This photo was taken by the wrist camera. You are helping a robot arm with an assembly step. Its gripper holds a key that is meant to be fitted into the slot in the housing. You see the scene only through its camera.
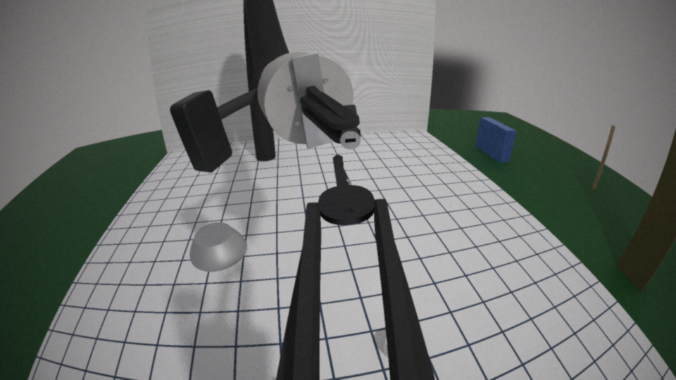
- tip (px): [337, 156]
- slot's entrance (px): [350, 140]
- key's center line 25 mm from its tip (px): [341, 178]
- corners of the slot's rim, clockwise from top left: [344, 139], [355, 138], [356, 141], [345, 142]
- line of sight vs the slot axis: 25°
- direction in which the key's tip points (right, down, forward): [-0.09, -0.57, 0.82]
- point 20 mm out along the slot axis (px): [351, 156]
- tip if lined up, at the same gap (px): [351, 146]
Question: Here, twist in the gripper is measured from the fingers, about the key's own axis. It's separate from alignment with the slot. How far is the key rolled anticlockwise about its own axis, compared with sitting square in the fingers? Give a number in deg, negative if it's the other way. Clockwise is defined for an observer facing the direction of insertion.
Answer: 0
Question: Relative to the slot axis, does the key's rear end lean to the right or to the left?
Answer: right
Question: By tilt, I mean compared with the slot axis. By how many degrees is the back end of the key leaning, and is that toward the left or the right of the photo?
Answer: 5°, toward the right.
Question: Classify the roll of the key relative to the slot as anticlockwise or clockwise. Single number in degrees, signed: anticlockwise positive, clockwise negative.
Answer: -3
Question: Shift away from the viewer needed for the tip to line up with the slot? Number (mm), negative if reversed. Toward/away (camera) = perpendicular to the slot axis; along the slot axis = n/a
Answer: -6
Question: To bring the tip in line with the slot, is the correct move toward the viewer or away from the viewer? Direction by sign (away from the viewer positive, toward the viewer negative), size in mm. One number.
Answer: -6
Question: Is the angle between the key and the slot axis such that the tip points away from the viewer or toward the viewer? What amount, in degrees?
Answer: 1° away
